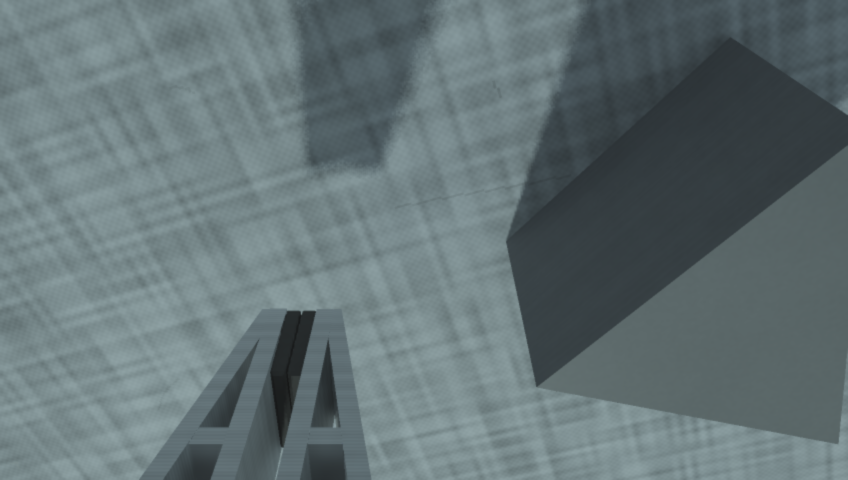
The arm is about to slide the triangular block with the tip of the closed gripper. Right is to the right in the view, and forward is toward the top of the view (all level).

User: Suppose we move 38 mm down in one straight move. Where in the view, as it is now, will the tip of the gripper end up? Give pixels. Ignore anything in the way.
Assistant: (332, 227)

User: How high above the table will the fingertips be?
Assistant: -16 mm

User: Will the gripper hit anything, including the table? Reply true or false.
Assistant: true
